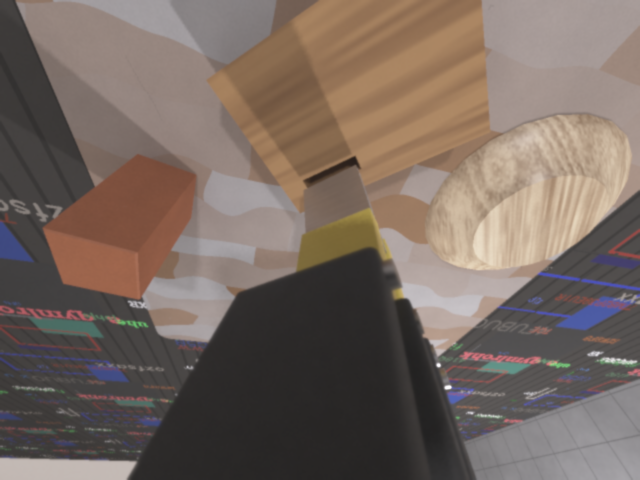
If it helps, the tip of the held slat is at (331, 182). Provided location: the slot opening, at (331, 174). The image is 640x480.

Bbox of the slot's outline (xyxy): [302, 155, 360, 191]
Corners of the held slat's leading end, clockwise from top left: (303, 189), (355, 164), (360, 174), (309, 198)
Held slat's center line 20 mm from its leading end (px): (337, 213)
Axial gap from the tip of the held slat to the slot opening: 7 mm
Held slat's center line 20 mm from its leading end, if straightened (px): (333, 210)
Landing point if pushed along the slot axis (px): (331, 174)
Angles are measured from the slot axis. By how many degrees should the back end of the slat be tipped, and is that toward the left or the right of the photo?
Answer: 4°, toward the left.
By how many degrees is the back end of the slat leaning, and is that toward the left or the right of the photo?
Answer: 4°, toward the right.
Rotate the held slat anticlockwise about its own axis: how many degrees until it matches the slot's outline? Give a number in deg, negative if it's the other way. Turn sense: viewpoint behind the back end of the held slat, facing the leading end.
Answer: 0
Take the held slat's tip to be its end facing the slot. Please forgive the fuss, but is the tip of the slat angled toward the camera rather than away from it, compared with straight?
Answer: Yes
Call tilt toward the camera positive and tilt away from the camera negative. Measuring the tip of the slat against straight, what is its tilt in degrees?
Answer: +4°
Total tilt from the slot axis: 6°
